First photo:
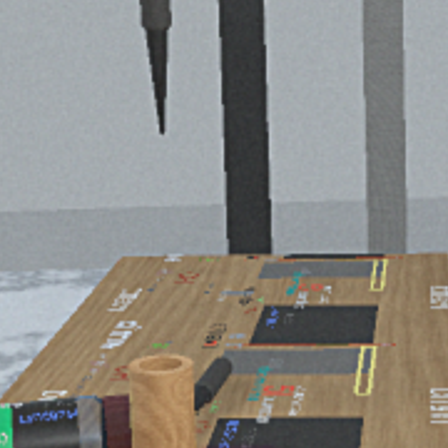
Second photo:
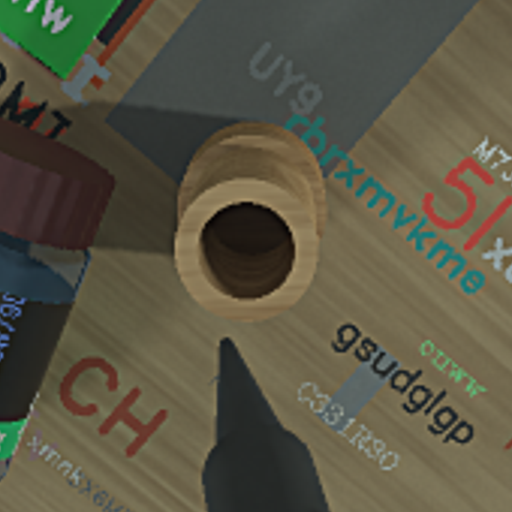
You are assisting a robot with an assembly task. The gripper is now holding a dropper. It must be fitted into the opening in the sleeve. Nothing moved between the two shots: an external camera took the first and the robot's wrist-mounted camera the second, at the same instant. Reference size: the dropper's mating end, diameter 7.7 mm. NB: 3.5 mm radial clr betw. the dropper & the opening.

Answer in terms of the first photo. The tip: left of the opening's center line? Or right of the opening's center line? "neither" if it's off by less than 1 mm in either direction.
right

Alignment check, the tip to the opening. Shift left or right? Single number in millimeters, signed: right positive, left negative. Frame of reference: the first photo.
-3.9

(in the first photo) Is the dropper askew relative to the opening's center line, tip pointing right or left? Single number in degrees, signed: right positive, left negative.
1

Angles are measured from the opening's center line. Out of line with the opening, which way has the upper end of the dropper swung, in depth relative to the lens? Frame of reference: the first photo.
Toward the lens

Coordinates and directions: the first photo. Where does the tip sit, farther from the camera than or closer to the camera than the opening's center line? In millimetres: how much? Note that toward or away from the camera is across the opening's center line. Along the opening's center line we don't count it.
2.3 mm farther

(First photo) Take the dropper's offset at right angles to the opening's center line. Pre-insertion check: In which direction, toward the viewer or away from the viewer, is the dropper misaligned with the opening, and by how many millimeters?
Away from the viewer, 2.3 mm
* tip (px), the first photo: [162, 134]
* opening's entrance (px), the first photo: [160, 364]
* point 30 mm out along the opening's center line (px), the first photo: [156, 277]
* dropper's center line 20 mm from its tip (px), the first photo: [159, 75]
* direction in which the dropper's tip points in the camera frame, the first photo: [0.02, 0.96, 0.28]
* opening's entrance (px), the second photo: [246, 251]
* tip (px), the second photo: [226, 344]
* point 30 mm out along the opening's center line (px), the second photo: [240, 293]
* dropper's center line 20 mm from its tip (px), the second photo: [242, 409]
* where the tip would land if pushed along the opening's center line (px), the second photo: [245, 220]
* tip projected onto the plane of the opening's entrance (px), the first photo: [172, 361]
